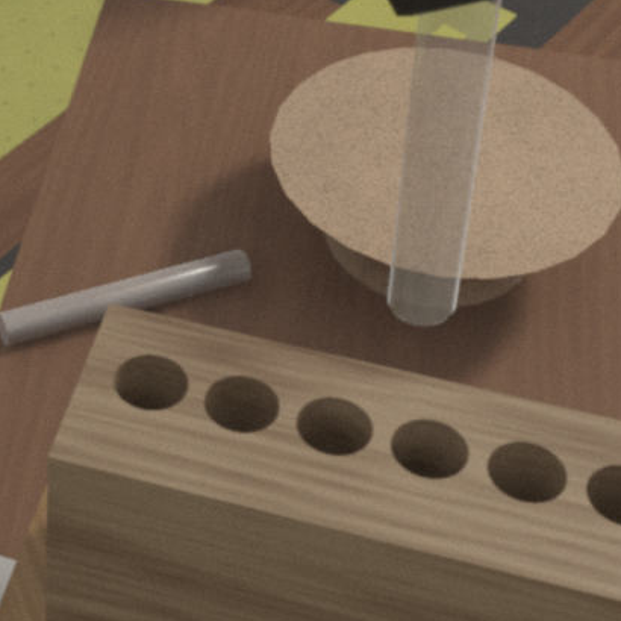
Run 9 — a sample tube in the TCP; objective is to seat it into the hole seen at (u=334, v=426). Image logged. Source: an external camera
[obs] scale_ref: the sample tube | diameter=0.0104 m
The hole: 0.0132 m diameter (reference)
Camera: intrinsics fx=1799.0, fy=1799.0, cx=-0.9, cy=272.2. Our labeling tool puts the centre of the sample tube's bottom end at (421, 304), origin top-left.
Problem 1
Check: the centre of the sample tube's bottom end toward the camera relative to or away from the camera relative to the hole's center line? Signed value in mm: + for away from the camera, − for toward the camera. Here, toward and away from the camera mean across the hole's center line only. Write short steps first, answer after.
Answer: Tip at (421, 304), hole at (334, 426)
Gap along the axis ≈ 35.0 mm
Pushed straight in, it lands at (388, 448)
Its miss has a component of 10.7 px toward the camera
Scale that way ≈ 4.44 px/mm
Offset = 10.7 / 4.44 = 2.4 mm
=> -2.4

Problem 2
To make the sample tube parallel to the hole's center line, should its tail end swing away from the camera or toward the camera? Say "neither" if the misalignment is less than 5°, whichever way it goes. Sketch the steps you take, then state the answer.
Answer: Tip at (421, 304)
50 mm back along its center line: (455, 43)
If it were straight, that would be at (478, 48)
The difference has a component of 2.1 px away from the camera
At about 4.43 px/mm, that's 2.1 / 4.43 = 0.5 mm
Its tail end leans asin(0.5 / 50) = 1° that way, so its tip points toward the camera
=> neither

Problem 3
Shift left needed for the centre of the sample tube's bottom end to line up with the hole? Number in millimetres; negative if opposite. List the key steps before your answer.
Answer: Tip at (421, 304), hole at (334, 426)
Gap along the axis ≈ 35.0 mm
Pushed straight in, it lands at (388, 448)
Its miss has a component of 57.6 px right
Scale that way ≈ 6.01 px/mm
Offset = 57.6 / 6.01 = 9.6 mm
=> 9.6

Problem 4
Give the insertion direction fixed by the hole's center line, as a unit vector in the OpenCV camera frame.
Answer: [0.01, 0.71, 0.71]

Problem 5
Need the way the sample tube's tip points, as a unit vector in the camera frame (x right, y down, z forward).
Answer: [0.07, 0.73, 0.68]

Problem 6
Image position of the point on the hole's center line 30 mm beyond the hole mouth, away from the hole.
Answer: (357, 304)

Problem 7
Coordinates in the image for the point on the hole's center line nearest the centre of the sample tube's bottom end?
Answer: (361, 281)
